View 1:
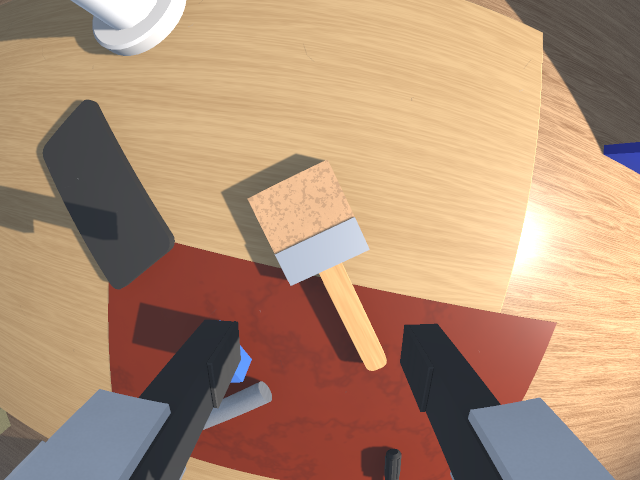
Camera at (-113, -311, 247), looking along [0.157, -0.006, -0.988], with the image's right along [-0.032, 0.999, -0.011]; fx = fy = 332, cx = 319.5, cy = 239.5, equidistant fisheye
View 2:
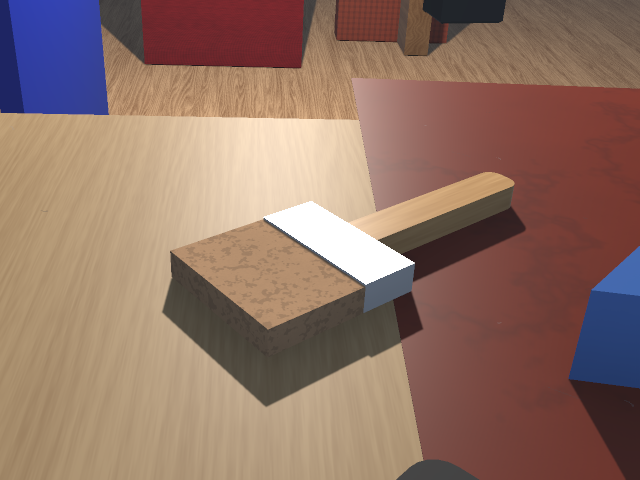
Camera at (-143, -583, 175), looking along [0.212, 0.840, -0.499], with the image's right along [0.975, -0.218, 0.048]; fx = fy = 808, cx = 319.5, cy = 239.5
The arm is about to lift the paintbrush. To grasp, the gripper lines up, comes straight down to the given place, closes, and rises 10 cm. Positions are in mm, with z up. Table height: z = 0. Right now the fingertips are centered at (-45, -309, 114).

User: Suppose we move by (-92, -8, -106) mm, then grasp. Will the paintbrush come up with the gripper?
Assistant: No
